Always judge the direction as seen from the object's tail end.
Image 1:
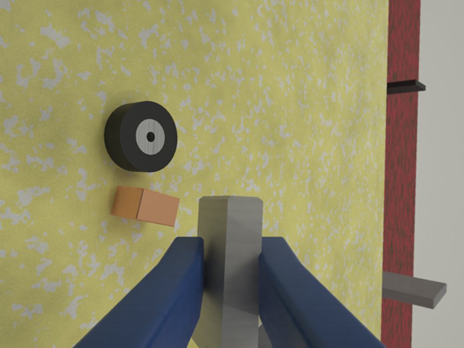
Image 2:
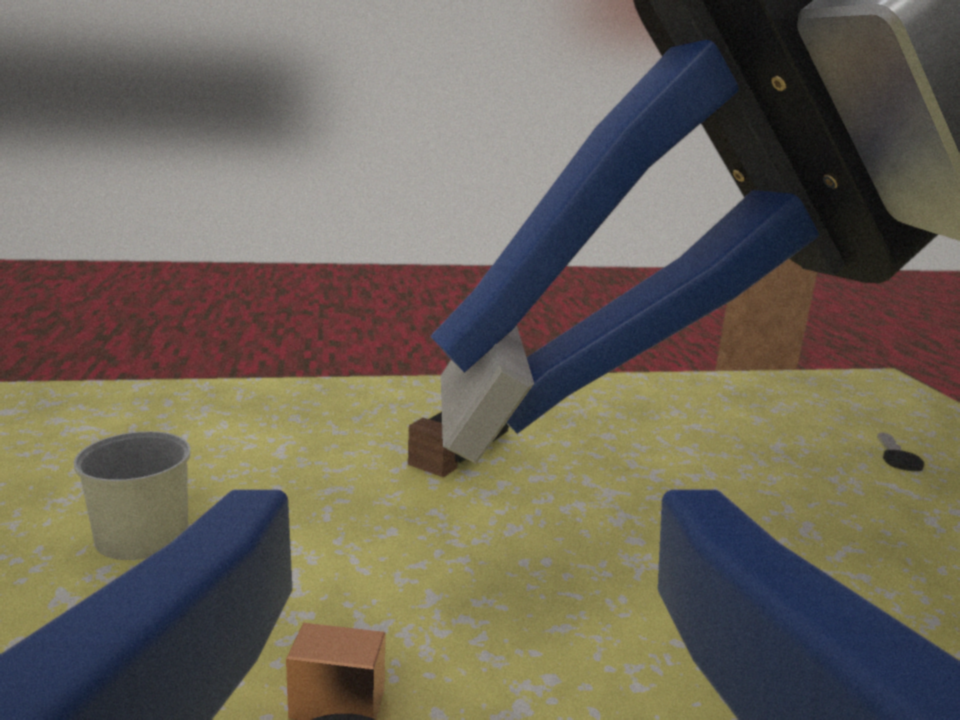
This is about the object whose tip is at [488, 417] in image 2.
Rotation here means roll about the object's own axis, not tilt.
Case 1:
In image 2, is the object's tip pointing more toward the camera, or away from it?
Toward
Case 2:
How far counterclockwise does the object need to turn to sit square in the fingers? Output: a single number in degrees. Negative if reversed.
+21
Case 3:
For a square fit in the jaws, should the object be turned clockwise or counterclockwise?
Counterclockwise
